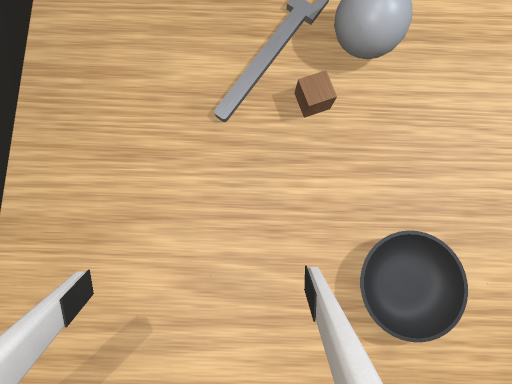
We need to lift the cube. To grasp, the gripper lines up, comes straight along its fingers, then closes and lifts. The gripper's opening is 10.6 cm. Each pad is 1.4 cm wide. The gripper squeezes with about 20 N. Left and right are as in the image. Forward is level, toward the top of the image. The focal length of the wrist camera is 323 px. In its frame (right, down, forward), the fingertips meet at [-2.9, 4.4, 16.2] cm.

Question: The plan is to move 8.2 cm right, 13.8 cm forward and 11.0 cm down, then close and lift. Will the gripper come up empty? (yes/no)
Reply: no

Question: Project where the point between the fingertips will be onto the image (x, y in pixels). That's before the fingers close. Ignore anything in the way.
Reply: [313, 109]
